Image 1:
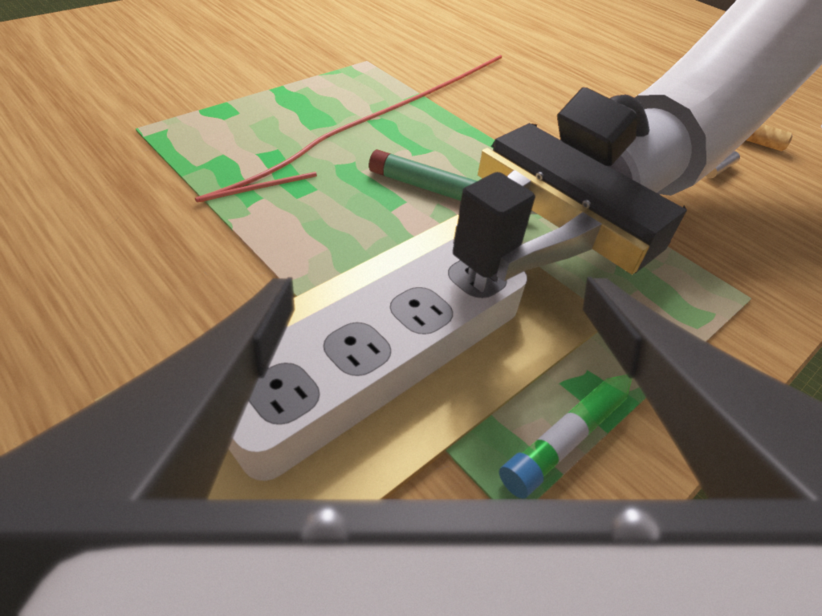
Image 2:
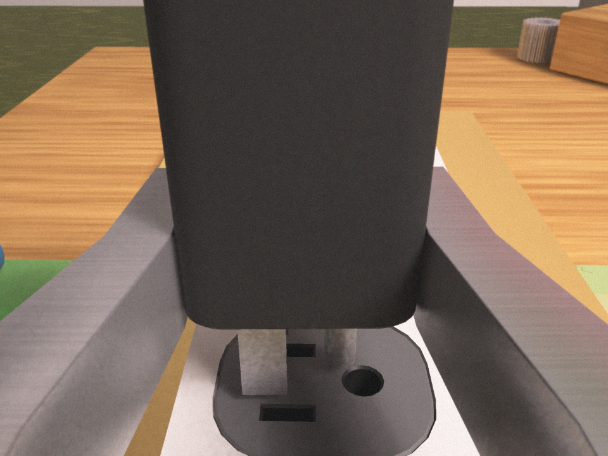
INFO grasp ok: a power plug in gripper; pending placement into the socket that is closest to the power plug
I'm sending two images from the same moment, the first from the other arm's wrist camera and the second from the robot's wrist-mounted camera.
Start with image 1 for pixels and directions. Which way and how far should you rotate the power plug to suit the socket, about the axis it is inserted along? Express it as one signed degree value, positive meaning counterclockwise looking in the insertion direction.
-1.5°

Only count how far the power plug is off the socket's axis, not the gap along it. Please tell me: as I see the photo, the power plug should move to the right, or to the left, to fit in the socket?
To the left

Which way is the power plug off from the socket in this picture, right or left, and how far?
Right, 1.5 mm

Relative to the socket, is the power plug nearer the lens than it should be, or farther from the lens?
Nearer
